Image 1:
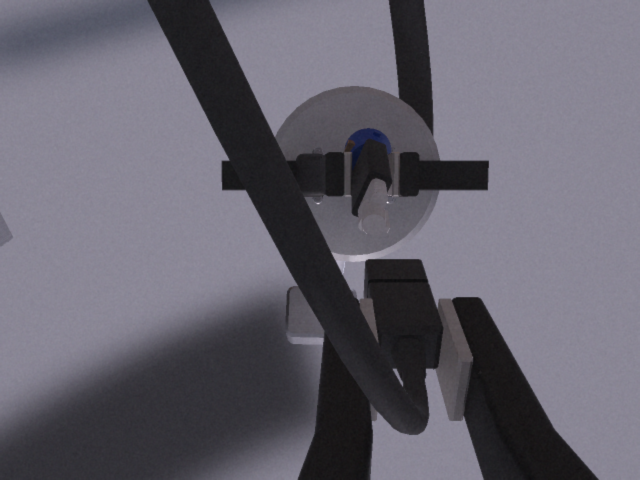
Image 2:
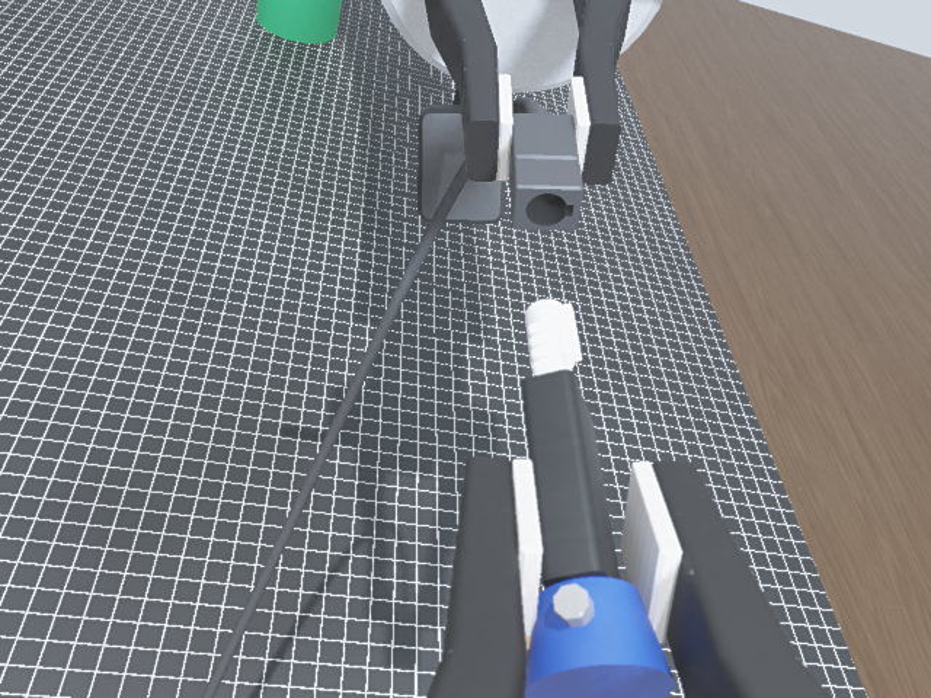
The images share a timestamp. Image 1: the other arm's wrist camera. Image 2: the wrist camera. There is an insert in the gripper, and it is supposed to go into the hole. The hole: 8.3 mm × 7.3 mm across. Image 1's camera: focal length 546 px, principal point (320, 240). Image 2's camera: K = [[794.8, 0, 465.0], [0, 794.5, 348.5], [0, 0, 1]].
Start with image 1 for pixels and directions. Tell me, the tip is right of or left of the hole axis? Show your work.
Tip at (374, 225), hole at (392, 278)
Gap along the axis ≈ 25.5 mm
Pushed straight in, it lands at (384, 279)
Its miss has a component of 7.6 px left
Scale that way ≈ 4.72 px/mm
Offset = 7.6 / 4.72 = 1.6 mm
So: Left

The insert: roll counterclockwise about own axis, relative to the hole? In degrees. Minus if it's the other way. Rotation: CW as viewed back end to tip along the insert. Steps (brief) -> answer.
Across its tip, its midline runs from (360, 220) to (387, 229)
Matched to the hole, that would run from (359, 224) to (388, 225)
So it's rolled about 21° counterclockwise
So: 21

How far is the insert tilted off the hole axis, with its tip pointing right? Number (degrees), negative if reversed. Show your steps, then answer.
Tip at (374, 225)
50 mm back along its center line: (368, 157)
If it were straight, that would be at (361, 157)
The difference has a component of 7.2 px right
At about 3.01 px/mm, that's 7.2 / 3.01 = 2.4 mm
Its back end leans asin(2.4 / 50) = 3° that way, so its tip points left
So: -3
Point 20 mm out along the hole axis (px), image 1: (382, 234)
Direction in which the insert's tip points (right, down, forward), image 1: [-0.05, 0.48, -0.88]
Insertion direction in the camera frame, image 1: [0.00, 0.47, -0.88]
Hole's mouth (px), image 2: (546, 210)
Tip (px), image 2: (545, 313)
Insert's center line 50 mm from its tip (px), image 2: (590, 633)
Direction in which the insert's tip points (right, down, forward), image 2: [-0.04, -0.75, 0.66]
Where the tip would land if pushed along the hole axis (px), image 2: (537, 209)
